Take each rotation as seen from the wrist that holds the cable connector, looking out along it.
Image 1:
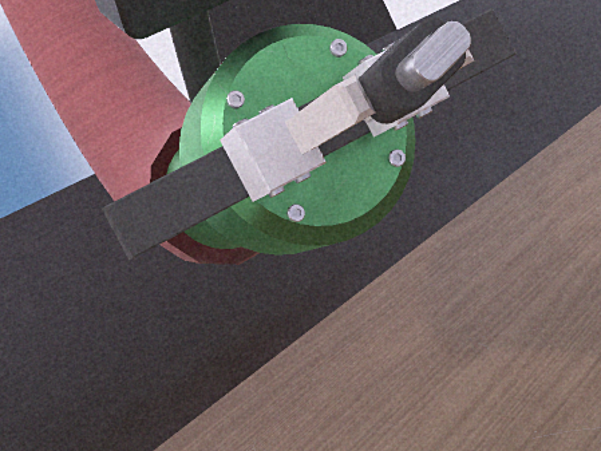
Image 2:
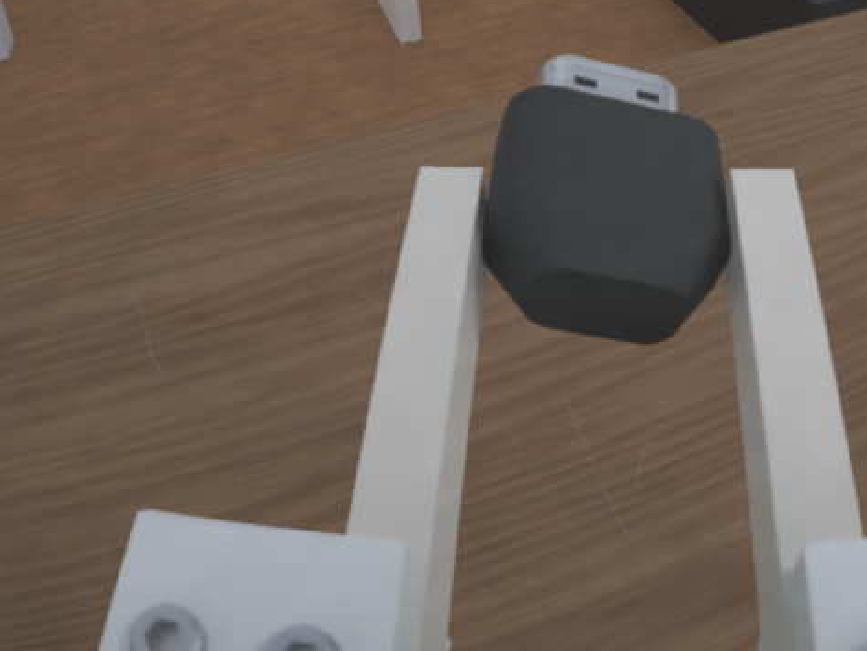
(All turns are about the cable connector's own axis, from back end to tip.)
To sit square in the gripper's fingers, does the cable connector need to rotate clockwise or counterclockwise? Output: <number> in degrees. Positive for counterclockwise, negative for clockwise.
16

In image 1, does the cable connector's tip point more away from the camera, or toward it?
toward
